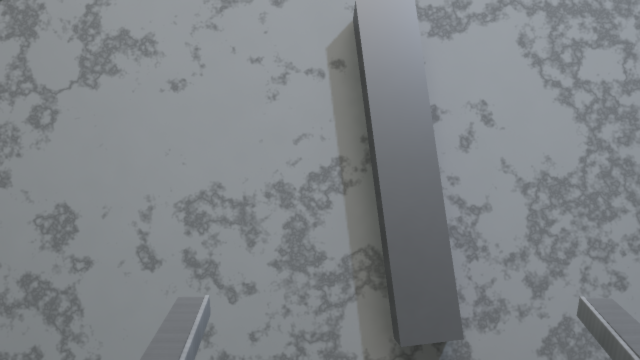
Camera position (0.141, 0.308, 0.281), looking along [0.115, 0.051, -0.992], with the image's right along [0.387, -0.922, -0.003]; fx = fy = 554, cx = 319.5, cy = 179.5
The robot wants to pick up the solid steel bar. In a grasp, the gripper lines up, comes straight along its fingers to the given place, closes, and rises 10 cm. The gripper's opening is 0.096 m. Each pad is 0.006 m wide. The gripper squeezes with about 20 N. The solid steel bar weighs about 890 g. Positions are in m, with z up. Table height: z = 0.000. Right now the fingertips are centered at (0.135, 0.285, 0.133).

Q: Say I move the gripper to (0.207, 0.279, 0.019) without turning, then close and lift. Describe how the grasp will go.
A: It's held firmly, and lifts cleanly.

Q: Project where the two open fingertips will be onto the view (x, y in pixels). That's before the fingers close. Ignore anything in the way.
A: (329, 144) and (529, 145)
